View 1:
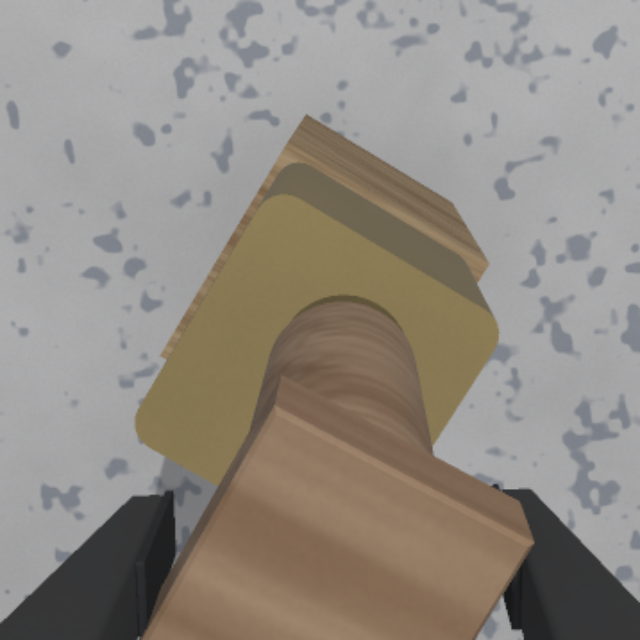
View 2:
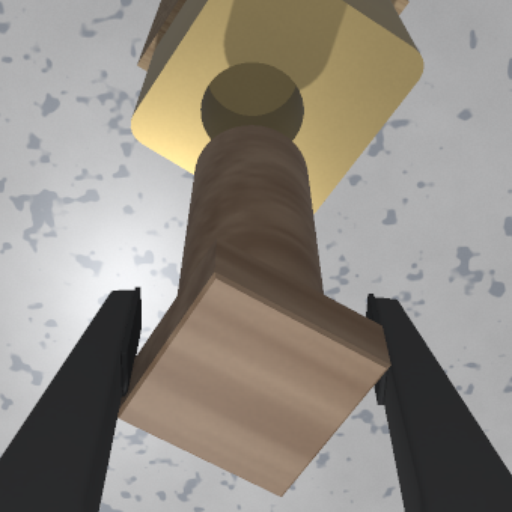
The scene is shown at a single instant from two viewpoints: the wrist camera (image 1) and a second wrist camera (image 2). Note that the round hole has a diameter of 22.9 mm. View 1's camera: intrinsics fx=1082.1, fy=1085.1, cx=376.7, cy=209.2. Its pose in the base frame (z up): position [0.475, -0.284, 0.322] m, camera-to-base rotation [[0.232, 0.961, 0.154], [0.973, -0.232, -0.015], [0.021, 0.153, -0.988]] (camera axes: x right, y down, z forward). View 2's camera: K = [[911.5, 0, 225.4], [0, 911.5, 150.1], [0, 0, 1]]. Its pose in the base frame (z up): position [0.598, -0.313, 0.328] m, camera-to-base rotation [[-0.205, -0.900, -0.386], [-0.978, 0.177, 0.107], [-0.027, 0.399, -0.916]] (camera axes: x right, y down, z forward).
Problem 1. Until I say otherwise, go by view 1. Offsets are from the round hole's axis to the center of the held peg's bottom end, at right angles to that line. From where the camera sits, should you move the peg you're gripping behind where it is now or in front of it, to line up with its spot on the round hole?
Behind
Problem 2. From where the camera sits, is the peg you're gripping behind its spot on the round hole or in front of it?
In front
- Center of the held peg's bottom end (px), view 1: (342,375)
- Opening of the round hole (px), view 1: (343,359)
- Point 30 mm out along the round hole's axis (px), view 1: (341,418)
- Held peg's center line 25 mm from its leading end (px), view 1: (339,434)
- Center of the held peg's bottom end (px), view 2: (251,177)
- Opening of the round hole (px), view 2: (252,111)
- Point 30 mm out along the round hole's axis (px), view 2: (252,168)
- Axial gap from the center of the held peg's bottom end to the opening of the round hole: 24 mm
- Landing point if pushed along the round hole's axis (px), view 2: (251,131)
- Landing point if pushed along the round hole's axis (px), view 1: (343,332)
